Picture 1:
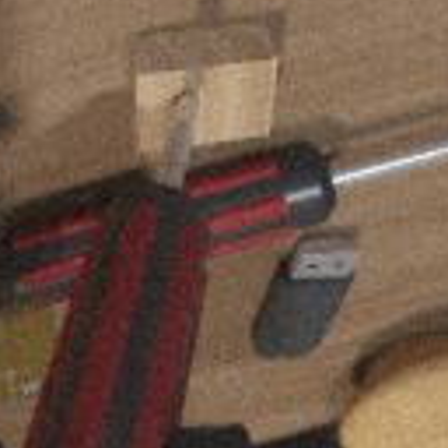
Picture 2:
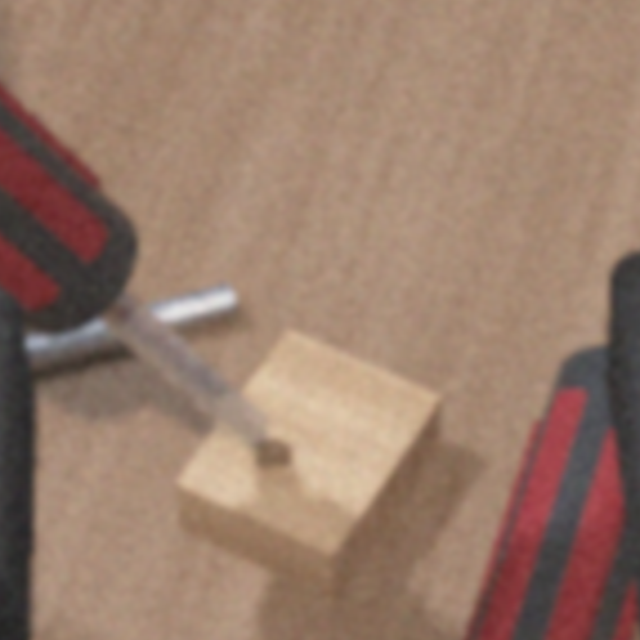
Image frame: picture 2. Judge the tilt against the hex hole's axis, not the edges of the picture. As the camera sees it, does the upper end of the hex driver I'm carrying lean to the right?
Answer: No

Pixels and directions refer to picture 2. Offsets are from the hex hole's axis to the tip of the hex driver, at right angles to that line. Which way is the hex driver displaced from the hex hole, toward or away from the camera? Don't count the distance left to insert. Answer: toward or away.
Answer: away

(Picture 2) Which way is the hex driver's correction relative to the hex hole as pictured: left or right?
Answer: Right

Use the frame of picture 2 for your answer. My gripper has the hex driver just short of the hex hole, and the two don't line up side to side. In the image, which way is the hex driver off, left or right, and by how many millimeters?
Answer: Left, 2.1 mm

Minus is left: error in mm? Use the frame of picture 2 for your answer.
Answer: -2.1 mm

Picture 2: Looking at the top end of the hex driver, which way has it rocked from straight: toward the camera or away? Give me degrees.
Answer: Toward the camera, 5°

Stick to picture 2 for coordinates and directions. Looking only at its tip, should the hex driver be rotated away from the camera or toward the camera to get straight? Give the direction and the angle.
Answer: Toward the camera, 5°

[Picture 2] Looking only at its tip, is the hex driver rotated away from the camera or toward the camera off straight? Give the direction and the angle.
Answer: Away from the camera, 5°
